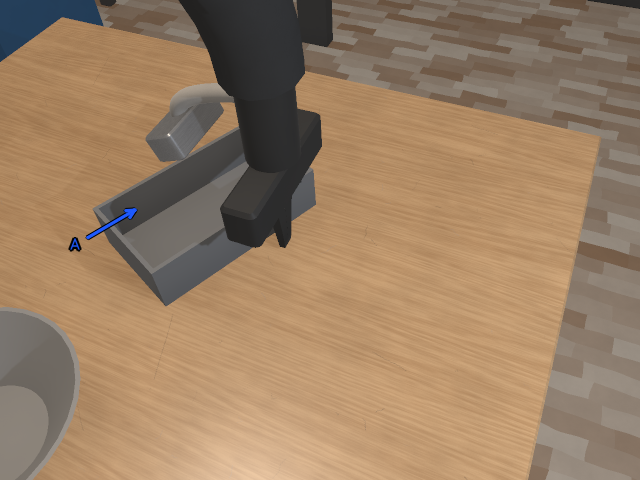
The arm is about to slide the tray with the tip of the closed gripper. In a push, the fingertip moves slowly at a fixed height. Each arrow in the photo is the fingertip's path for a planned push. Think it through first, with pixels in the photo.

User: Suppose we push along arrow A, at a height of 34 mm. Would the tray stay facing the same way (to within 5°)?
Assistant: Center of mass: (211, 211)
Path: (87, 237) to (134, 210)
Looking along the push, its line passes 35 mm left of the center of mass.
Pushing on the left turns it clockwise.
Answer: No.
